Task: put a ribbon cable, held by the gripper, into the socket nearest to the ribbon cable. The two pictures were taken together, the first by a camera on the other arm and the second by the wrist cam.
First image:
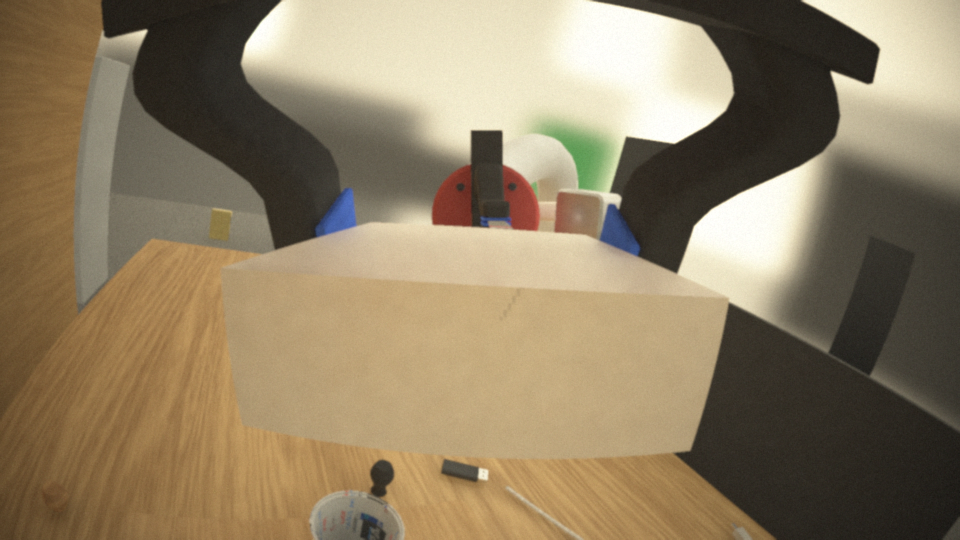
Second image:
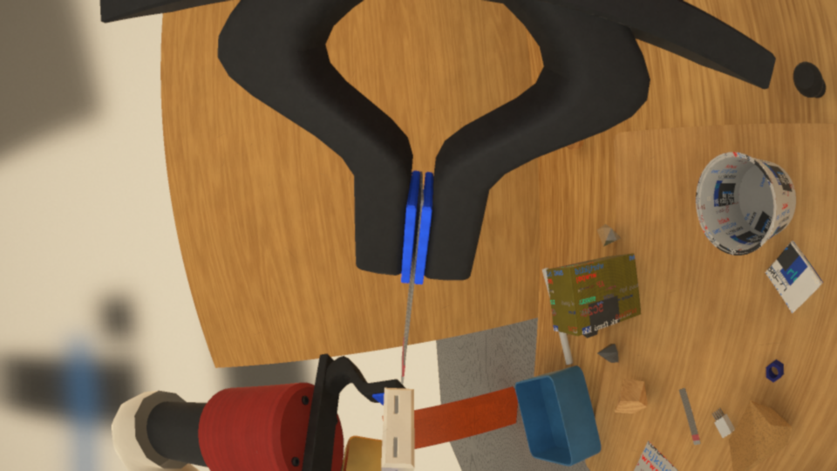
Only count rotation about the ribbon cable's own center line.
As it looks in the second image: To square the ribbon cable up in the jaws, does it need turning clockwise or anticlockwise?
Clockwise

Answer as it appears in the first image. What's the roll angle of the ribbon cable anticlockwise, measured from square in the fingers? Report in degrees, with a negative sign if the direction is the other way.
-4

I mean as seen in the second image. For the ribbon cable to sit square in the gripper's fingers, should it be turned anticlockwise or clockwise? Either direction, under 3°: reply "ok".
Clockwise
